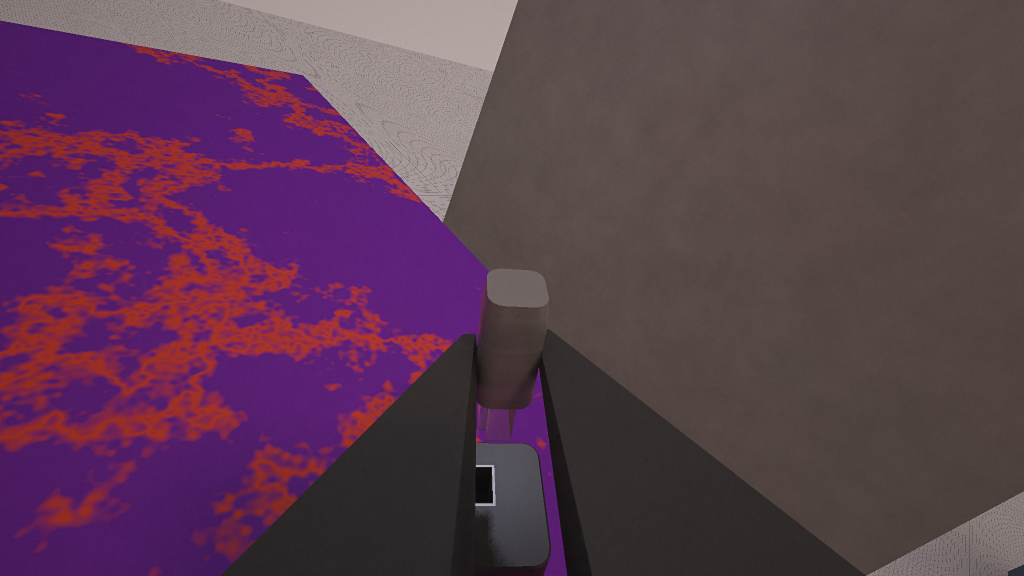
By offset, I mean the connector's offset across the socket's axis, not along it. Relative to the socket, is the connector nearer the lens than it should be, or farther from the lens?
Farther
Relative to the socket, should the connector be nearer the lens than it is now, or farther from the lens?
Nearer
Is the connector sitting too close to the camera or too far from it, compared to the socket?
Too far
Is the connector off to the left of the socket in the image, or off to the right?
It's off to the right.
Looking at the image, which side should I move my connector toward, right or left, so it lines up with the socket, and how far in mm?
Left, 2.2 mm
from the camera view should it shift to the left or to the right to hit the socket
to the left
